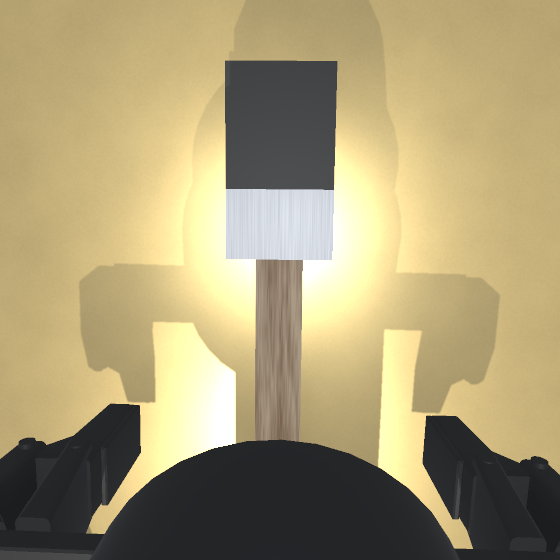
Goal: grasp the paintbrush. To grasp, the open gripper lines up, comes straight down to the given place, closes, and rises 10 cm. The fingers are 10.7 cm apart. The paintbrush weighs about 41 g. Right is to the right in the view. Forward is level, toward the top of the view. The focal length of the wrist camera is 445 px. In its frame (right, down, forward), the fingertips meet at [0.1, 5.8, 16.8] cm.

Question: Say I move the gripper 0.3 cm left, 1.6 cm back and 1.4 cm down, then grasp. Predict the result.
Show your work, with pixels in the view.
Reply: Open fingertips: [145, 450] and [404, 460]
Their height above the table: 0.8 cm
Way in: clear.
The fingers overlap it by 0.4 cm from their tips.
Width at the pads: 1.7 cm
Once gripped, the pads press on it head-on.
Weight: about 41 g
Center of mass: [279, 278], 7.3 cm horizontally from the middle of where it's gripped
The pads can hold that.
Answer: It's held firmly, and lifts cleanly.
